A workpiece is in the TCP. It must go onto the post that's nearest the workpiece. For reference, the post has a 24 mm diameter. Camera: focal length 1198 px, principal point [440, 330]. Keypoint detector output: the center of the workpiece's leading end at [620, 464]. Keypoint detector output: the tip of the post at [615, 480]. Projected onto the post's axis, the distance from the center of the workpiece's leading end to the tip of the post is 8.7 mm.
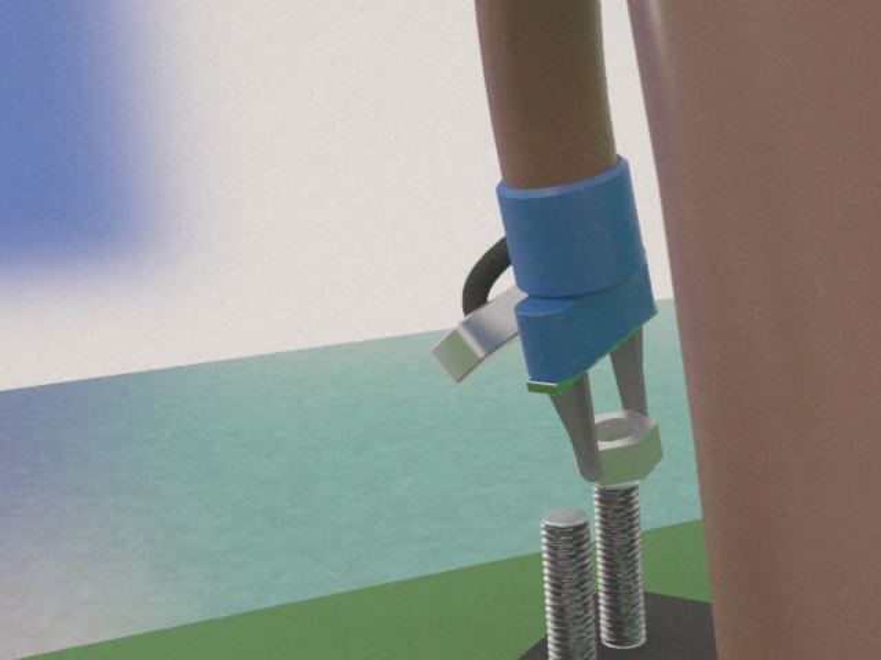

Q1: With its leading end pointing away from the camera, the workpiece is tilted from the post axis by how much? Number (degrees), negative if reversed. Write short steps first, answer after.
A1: If it were straight, the workpiece would be seen about 72° from end-on
It's seen about 61° from end-on
Its rear end leans 72 - 61 = 11° towards the camera, so its leading end points away from the camera
Final answer: 11

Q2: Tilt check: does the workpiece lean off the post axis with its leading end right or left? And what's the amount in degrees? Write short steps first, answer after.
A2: Leading end at [620, 464]
20 mm back along its center line: [613, 430]
If it were straight, that would be at [618, 426]
The difference has a component of 5.1 px left
At about 2.0 px/mm, that's 5.1 / 2.0 = 2.6 mm
Its rear end leans asin(2.6 / 20) = 7° that way, so its leading end points right
Final answer: right, 7 degrees

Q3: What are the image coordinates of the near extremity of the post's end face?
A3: [615, 486]

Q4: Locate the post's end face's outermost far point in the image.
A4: [615, 473]

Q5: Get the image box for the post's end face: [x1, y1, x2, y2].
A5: [594, 473, 637, 486]

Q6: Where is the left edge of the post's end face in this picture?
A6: [594, 480]

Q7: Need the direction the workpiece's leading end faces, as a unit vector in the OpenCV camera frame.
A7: [0.22, 0.91, 0.35]

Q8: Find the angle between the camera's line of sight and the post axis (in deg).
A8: 72 degrees

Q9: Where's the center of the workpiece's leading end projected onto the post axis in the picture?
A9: [614, 463]

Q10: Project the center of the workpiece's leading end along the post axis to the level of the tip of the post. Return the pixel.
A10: [620, 480]
